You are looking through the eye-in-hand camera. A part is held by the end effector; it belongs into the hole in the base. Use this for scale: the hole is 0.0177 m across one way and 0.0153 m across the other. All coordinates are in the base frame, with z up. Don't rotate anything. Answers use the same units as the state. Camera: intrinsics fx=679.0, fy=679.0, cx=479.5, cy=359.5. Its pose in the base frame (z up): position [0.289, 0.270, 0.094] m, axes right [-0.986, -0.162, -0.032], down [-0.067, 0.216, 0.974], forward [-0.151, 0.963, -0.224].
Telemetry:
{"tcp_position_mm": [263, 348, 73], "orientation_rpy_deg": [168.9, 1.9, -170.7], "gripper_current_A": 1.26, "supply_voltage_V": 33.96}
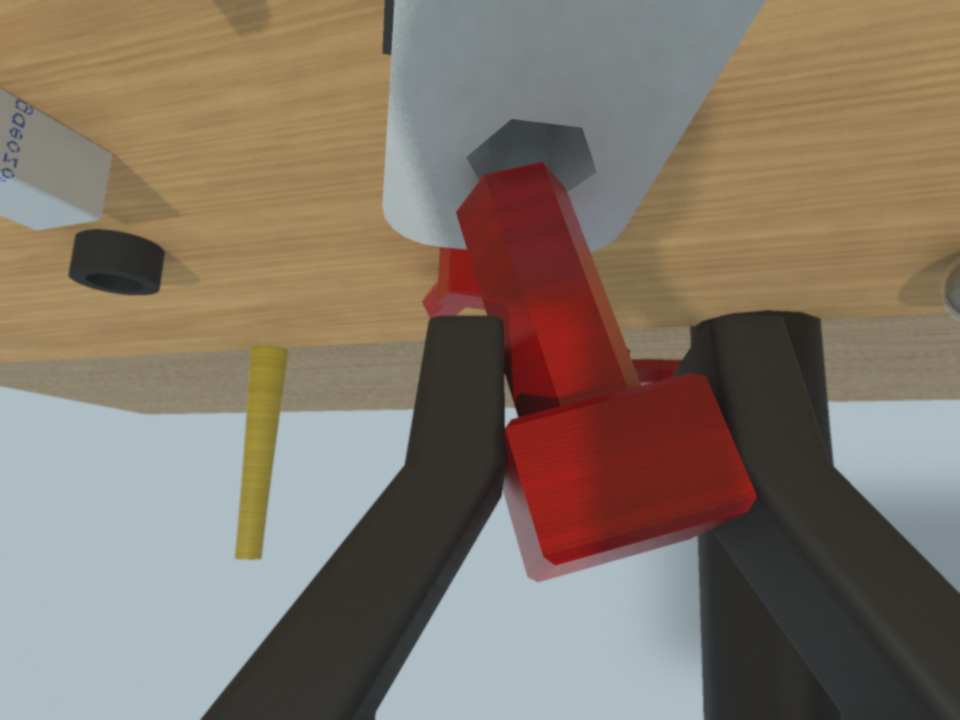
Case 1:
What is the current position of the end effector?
[263, 348, 73]
